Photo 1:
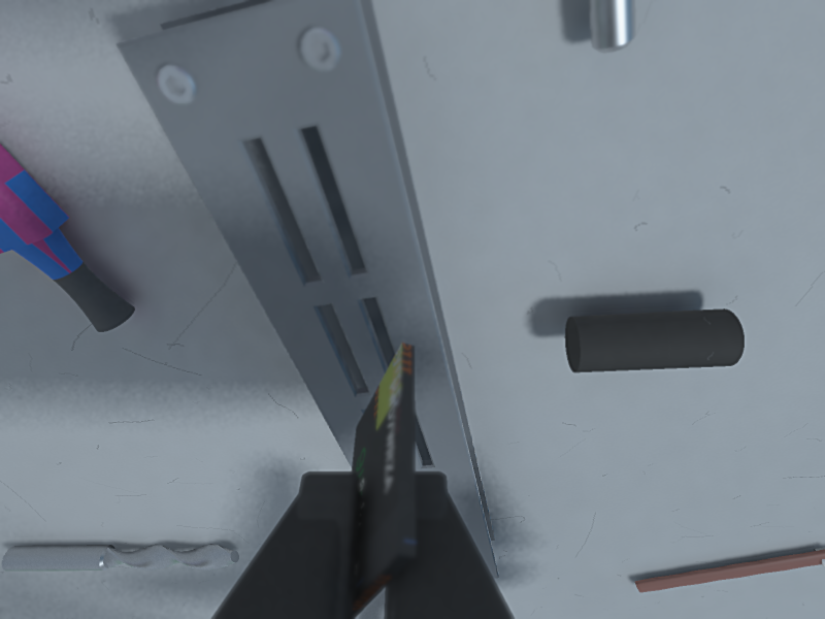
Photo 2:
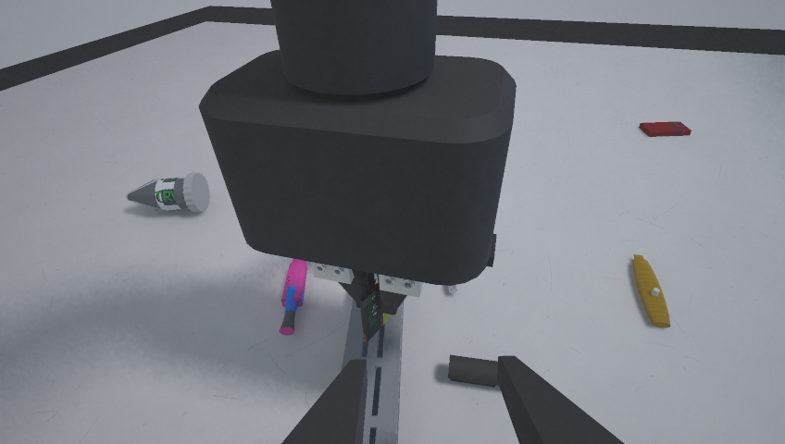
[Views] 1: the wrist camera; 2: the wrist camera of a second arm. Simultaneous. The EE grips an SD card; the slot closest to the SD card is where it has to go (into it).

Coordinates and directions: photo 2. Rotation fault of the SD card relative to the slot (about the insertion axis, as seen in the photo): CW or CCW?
CW
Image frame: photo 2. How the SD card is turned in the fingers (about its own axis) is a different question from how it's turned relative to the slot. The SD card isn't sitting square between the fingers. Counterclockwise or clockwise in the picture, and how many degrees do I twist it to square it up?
Counterclockwise, 21.9°
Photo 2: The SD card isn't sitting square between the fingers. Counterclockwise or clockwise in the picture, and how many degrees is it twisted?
Clockwise, 21.9°
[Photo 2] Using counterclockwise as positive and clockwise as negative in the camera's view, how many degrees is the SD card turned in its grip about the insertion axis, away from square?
-21.9°
